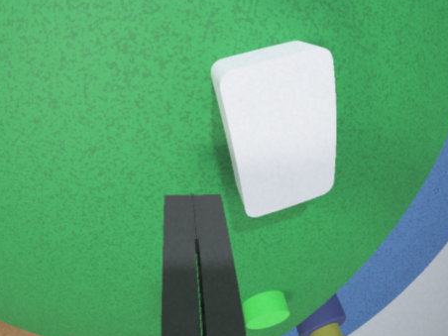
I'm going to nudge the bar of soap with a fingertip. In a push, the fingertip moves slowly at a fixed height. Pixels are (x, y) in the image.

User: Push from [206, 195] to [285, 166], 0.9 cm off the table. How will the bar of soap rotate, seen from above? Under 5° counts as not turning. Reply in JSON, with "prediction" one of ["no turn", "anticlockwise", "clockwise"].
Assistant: {"prediction": "anticlockwise"}
